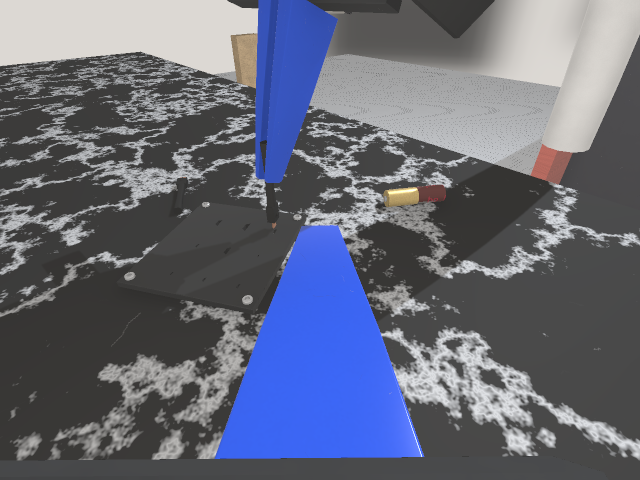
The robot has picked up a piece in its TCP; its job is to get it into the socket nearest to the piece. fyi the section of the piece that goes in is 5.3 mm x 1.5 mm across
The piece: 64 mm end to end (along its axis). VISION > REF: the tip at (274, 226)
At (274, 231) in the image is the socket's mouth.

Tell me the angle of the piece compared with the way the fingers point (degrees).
20
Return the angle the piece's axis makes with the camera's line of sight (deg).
57
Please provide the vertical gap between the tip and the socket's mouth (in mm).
1.7
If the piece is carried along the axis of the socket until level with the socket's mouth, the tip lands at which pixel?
(274, 228)
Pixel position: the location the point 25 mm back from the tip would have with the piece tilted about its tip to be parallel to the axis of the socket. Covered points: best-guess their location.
(270, 196)
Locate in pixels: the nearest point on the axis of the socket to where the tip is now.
(274, 229)
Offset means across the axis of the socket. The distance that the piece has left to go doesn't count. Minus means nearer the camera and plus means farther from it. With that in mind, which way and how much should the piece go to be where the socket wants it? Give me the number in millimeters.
-3.3 mm
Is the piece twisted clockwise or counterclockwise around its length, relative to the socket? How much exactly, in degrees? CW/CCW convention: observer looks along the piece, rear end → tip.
Hard to tell from this view: somewhere between 14° clockwise and 43° counterclockwise. I'd look again from closer, or from another side.
